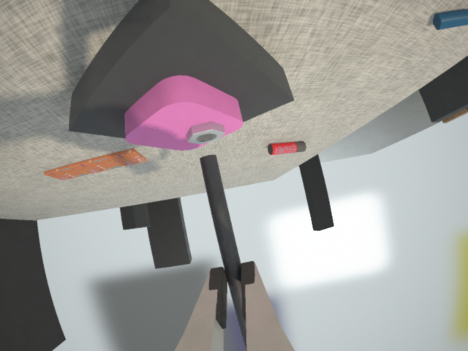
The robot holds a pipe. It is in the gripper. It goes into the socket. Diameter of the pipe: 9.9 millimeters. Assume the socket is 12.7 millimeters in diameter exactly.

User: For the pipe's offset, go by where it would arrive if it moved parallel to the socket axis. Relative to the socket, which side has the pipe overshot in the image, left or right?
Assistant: Left
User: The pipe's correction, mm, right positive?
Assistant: 1.0 mm
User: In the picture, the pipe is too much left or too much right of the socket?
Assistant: Too much left
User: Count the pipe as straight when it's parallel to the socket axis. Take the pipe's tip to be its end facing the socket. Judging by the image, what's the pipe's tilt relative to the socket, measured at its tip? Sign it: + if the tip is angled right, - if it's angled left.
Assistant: -2°
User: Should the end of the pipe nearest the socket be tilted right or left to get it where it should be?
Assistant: right
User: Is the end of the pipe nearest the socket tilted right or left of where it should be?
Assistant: left
